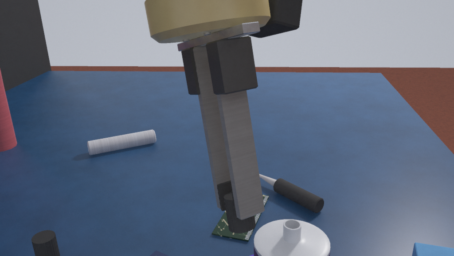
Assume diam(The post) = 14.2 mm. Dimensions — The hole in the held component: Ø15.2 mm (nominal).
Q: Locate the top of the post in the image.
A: (292, 224)

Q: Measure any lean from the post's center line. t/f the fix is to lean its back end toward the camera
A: true

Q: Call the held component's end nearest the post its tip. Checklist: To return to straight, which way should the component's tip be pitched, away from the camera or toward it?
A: The tip should be pitched 12° away from the camera.

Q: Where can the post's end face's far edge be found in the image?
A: (292, 219)

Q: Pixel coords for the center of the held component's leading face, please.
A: (242, 227)

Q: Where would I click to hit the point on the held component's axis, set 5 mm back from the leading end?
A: (241, 220)

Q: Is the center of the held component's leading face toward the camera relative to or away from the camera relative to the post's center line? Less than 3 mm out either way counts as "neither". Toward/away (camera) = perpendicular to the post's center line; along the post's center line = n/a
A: toward

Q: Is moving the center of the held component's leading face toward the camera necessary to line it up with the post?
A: no

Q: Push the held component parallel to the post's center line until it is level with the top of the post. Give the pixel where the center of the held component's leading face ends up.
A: (242, 240)

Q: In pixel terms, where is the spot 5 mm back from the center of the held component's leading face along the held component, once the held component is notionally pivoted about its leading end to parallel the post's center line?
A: (242, 221)

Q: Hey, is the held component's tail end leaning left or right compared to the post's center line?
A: left

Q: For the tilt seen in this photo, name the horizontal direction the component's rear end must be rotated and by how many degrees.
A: Right, 9°

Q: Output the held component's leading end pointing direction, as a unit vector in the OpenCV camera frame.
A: [0.16, 0.97, 0.16]
